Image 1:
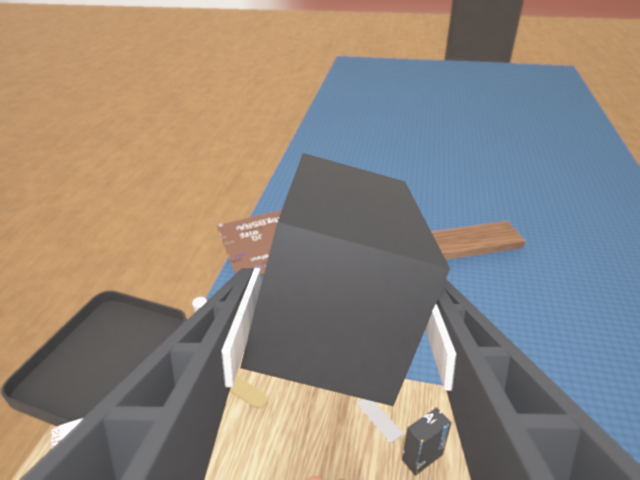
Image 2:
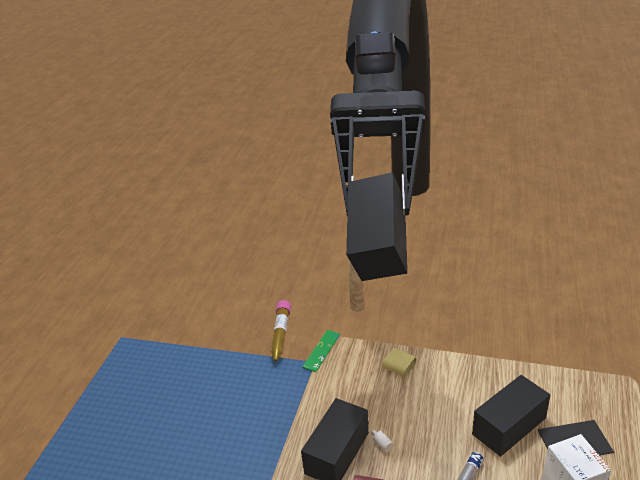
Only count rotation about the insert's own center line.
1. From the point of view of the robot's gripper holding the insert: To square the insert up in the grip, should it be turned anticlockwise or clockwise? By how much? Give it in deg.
Anticlockwise, 15.8°
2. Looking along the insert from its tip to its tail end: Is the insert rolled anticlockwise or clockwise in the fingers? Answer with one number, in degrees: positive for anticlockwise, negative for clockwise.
+15.8
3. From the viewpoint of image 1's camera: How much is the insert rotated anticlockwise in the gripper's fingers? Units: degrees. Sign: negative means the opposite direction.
-15.8
